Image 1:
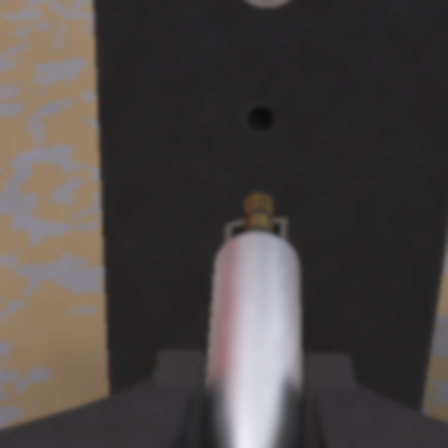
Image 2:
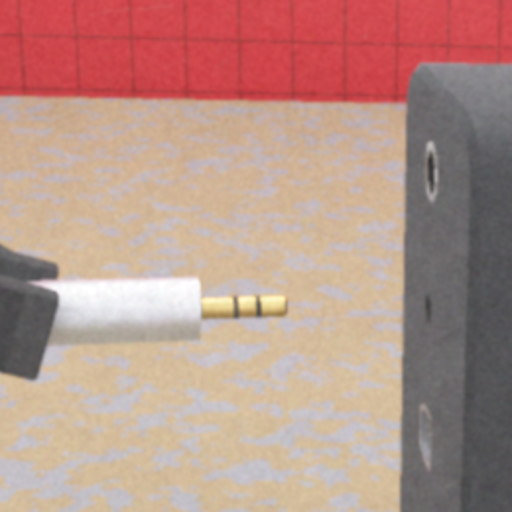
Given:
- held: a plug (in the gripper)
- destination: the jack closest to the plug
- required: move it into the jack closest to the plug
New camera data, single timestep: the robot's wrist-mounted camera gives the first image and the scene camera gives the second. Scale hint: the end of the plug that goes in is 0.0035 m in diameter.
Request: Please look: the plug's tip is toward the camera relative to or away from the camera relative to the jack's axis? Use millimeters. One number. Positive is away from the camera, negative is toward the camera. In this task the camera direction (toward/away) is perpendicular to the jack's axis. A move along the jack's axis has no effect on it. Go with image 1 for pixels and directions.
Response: -1.0

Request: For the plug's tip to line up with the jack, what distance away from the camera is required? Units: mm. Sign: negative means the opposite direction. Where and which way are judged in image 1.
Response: 1.0
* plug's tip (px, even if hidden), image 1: (258, 201)
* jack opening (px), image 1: (261, 118)
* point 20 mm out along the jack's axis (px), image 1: (259, 194)
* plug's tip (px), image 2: (287, 305)
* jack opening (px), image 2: (428, 307)
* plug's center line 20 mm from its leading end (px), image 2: (159, 310)
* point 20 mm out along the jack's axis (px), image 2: (306, 311)
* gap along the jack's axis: 23.1 mm
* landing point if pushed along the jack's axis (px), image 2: (428, 301)
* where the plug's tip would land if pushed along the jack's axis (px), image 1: (261, 112)
